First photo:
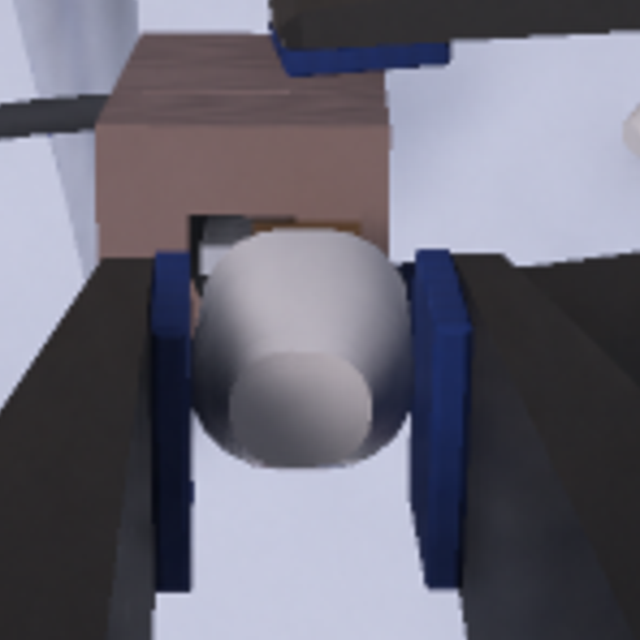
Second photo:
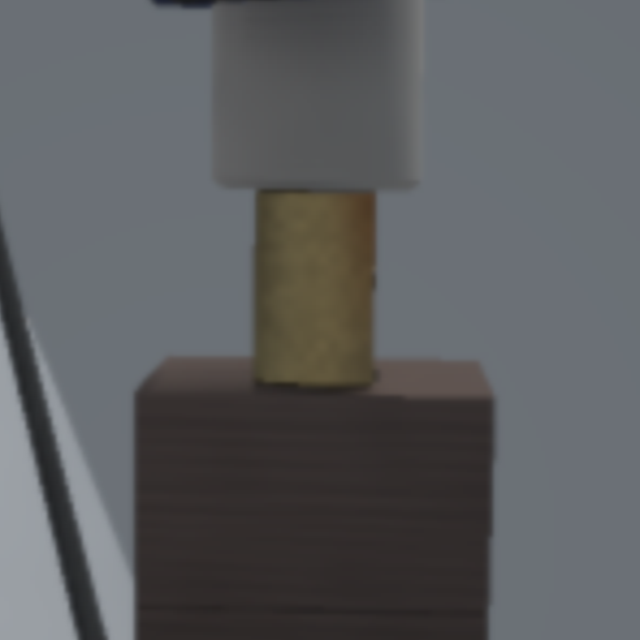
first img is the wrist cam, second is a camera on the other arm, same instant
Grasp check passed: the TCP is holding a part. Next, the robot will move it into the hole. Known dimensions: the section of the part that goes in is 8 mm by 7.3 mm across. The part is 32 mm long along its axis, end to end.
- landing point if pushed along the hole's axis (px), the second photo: [314, 383]
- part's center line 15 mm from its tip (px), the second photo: [317, 139]
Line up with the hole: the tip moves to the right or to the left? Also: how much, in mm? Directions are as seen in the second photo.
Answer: 0.3 mm right
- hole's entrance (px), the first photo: [242, 263]
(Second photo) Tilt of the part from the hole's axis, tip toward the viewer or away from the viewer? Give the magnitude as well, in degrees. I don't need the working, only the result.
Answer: 0.0 degrees
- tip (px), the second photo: [314, 380]
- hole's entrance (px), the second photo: [319, 374]
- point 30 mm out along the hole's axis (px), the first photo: [222, 394]
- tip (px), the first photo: [306, 266]
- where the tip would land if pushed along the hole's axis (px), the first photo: [306, 266]
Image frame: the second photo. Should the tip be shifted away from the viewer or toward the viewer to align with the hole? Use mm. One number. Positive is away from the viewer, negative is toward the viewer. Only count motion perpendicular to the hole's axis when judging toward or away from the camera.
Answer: 4.9
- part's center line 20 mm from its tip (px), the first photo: [303, 348]
